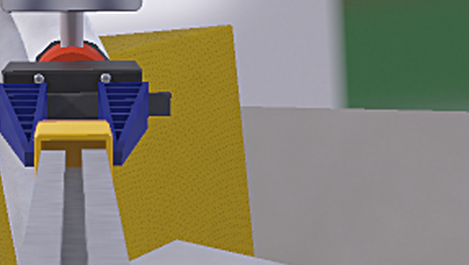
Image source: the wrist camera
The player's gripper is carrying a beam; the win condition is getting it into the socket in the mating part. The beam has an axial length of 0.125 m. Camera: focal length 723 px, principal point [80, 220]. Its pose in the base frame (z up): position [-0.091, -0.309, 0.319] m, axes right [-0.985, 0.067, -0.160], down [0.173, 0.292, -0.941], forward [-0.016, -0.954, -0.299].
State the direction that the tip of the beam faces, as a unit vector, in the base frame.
[-0.06, -1.00, 0.00]
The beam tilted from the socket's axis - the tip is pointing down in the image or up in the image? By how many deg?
0 deg
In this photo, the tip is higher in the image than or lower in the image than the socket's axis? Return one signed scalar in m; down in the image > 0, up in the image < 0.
0.000
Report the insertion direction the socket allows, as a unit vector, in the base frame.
[-0.06, -1.00, 0.01]
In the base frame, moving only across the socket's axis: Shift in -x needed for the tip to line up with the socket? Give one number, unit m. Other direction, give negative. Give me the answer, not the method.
0.000
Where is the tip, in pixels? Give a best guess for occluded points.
[73, 181]
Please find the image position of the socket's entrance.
[73, 172]
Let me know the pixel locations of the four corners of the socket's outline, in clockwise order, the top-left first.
[40, 140], [106, 139], [106, 202], [42, 203]
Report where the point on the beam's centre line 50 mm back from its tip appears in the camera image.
[74, 233]
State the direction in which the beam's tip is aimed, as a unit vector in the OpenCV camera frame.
[-0.01, -0.31, 0.95]
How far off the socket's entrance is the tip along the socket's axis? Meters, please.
Unclear when looking along the axis: about 0.009 to 0.034 m. A look from the side would settle it.
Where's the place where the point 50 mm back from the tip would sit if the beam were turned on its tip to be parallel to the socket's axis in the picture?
[74, 233]
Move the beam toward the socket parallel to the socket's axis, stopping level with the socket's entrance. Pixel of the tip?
[73, 170]
